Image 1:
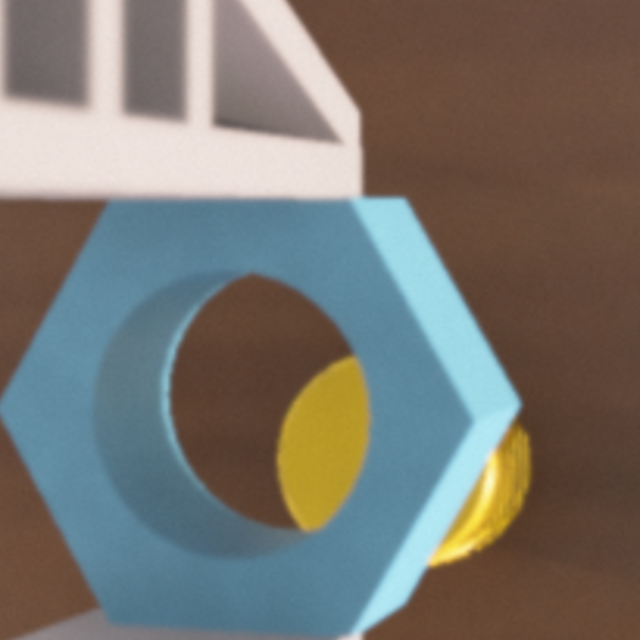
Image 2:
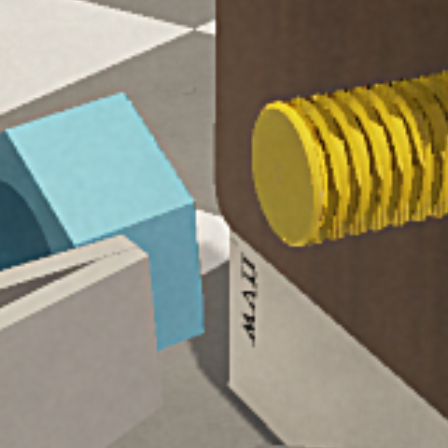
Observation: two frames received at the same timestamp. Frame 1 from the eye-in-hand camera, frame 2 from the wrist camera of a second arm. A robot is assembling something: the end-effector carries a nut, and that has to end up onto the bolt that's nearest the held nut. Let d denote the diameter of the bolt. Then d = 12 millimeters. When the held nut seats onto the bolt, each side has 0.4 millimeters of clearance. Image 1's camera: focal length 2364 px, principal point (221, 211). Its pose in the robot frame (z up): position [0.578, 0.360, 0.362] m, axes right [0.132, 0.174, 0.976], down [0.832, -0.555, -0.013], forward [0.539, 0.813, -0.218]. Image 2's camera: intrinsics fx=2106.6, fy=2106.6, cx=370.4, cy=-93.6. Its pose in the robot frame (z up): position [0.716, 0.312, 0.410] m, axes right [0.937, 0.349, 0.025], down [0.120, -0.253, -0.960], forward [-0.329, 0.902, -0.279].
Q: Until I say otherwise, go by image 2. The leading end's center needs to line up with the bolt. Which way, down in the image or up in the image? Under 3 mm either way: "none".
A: none
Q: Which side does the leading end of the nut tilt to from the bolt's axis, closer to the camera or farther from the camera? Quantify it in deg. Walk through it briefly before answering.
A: If it were straight, the nut would be seen about 69° from end-on
It's seen about 66° from end-on
Its rear end leans 69 - 66 = 3° closer to the camera, so its leading end points farther from the camera
Final answer: farther, 3°
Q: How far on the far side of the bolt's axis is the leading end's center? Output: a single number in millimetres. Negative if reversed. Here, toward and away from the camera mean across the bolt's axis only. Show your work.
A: Leading end at (137, 219), bolt at (281, 175)
Gap along the axis ≈ 11.1 mm
Pushed straight on, it lands at (264, 194)
Its miss has a component of 19.8 px farther from the camera
Scale that way ≈ 5.22 px/mm
Offset = 19.8 / 5.22 = 3.8 mm
Final answer: 3.8
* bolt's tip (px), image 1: (384, 460)
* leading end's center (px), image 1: (293, 397)
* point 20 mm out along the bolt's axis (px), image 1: (316, 455)
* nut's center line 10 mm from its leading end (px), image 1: (229, 414)
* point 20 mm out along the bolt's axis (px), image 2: (43, 222)
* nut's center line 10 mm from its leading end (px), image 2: (23, 261)
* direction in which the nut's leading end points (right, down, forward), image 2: [0.81, -0.23, 0.54]
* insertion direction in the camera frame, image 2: [0.87, -0.12, 0.48]
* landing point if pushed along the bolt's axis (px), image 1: (333, 404)
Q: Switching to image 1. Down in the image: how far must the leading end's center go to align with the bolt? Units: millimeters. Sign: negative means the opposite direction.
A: 2.9
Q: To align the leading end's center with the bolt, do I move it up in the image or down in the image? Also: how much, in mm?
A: down, 2.9 mm
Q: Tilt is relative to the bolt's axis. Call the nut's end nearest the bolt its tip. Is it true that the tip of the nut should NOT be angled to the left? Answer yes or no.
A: no
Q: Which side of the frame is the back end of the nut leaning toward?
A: Left
